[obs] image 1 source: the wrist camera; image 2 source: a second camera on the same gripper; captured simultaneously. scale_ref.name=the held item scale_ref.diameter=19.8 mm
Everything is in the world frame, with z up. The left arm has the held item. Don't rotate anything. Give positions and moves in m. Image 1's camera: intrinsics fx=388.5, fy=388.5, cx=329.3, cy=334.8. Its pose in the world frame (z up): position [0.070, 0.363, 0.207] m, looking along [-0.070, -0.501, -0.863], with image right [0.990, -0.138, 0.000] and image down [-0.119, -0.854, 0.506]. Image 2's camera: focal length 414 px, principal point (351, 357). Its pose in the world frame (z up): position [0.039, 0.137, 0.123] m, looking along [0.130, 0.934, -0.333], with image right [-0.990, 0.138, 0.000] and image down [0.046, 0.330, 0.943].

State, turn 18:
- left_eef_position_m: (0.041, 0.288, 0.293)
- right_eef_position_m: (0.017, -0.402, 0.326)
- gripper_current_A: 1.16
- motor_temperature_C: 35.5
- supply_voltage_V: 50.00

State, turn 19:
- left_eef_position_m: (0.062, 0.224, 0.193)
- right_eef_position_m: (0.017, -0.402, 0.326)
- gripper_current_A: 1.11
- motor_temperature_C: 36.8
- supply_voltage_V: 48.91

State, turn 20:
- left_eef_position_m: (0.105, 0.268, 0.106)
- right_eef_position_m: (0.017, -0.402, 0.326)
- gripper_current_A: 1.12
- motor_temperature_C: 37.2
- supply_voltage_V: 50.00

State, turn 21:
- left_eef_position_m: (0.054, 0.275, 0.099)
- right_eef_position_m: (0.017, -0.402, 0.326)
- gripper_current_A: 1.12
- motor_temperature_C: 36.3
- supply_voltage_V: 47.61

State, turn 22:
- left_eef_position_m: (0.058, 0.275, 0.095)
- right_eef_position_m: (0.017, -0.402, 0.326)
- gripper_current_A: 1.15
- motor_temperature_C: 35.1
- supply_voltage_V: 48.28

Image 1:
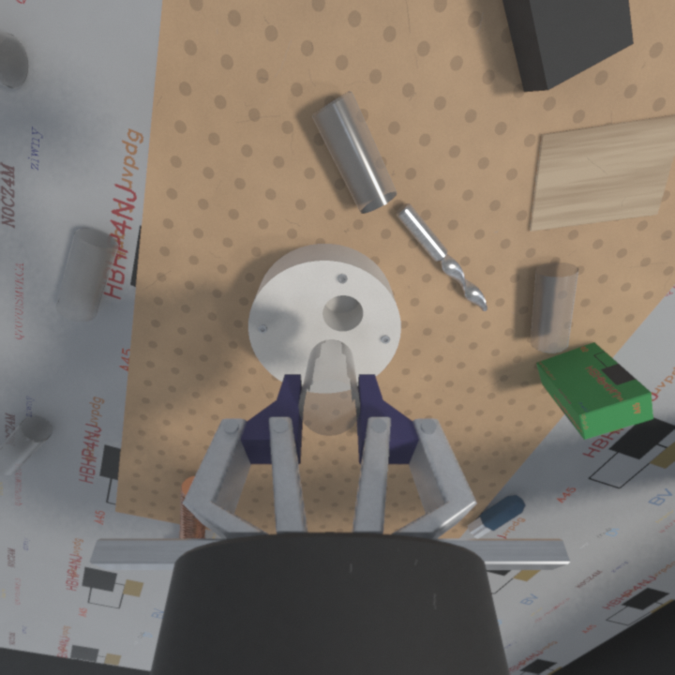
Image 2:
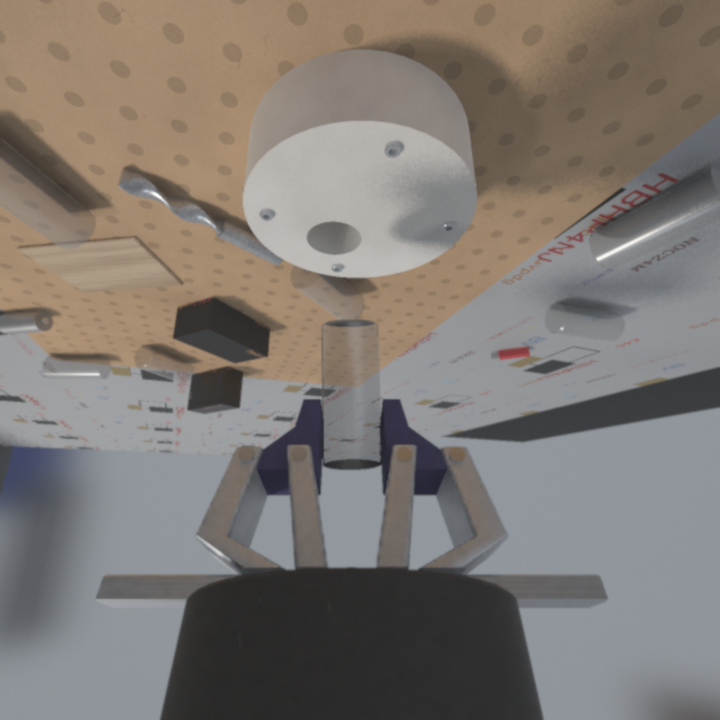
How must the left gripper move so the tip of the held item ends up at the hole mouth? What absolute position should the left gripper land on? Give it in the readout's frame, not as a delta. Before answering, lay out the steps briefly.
Now at (0.058, 0.275, 0.095)
Move by (0.007, 0.003, -0.037)
x: 0.058 + 0.007 = 0.065
y: 0.275 + 0.003 = 0.278
z: 0.095 - 0.037 = 0.058
=> (0.065, 0.278, 0.058)

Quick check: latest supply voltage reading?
48.28 V

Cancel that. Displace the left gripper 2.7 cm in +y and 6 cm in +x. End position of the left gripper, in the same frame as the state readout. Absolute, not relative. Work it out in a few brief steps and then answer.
Now at (0.058, 0.275, 0.095)
Move by (0.060, 0.027, 0.000)
x: 0.058 + 0.060 = 0.118
y: 0.275 + 0.027 = 0.302
z: 0.095 + 0.000 = 0.095
=> (0.118, 0.302, 0.095)
